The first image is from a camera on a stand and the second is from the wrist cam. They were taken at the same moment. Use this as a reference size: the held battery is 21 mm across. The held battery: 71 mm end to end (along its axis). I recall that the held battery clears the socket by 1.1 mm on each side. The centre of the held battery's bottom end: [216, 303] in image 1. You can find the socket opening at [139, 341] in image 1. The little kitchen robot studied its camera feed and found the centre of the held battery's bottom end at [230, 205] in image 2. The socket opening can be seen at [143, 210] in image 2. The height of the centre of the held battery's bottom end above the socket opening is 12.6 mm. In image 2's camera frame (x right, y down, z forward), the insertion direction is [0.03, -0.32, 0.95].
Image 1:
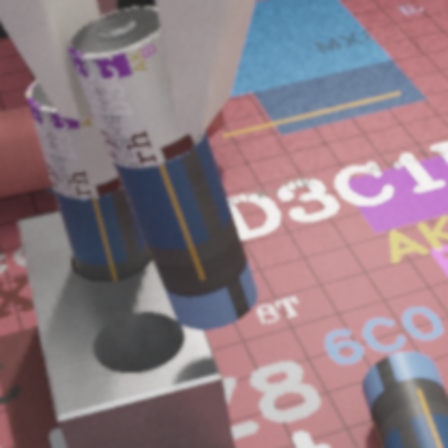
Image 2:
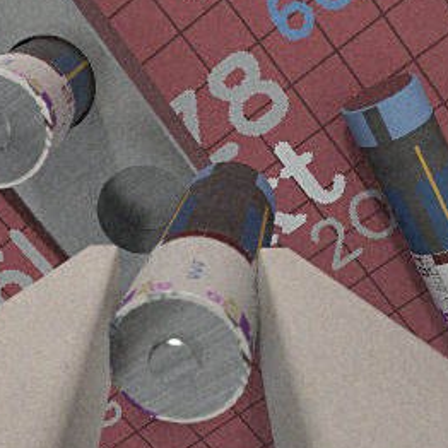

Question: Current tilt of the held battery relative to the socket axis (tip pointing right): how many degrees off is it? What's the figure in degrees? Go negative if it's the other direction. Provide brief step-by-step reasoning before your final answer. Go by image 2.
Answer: Tip at [230, 205]
50 mm back along its center line: [196, 299]
If it were straight, that would be at [245, 298]
The difference has a component of 47.7 px left
At about 6.11 px/mm, that's 47.7 / 6.11 = 7.8 mm
Its tail end leans asin(7.8 / 50) = 9° that way, so its tip points right
Answer: 9
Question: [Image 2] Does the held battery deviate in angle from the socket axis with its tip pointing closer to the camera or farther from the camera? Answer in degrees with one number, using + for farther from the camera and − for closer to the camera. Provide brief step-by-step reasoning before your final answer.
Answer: Tip at [230, 205]
50 mm back along its center line: [196, 299]
If it were straight, that would be at [245, 298]
The difference has a component of 4.1 px farther from the camera
At about 5.57 px/mm, that's 4.1 / 5.57 = 0.7 mm
Its tail end leans asin(0.7 / 50) = 1° that way, so its tip points closer to the camera
Answer: -1
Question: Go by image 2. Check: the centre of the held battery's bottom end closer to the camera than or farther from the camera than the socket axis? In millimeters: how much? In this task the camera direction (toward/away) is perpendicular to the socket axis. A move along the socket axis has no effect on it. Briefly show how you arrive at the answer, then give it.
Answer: Image 2: tip at [230, 205], socket at [143, 210]
Image 1: tip at [216, 303], socket at [139, 341]
Let g be the gap along the axis, d the offset away from image 2's camera, and s the offset to the right in image 2
s ≈ 20.5 mm
In image 2 it looks -5.1 mm out along the axis: 0.32 g + 0.93 d - 0.17 s = -5.1
In image 1 it looks 4.9 mm out along the axis: 0.76 g - 0.53 d - 0.38 s = 4.9
Solving: g = 12.5 mm, d = -6.0 mm
Answer: closer, 6.0 mm
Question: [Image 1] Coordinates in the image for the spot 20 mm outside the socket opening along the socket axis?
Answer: [123, 280]
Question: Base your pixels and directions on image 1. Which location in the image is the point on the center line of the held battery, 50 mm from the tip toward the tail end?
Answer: [150, 119]
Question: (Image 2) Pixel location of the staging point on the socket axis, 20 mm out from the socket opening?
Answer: [137, 238]
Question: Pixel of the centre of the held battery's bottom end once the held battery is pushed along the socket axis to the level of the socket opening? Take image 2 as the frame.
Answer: [227, 190]
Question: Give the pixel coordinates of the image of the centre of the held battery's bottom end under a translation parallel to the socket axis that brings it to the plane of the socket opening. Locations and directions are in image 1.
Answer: [223, 341]
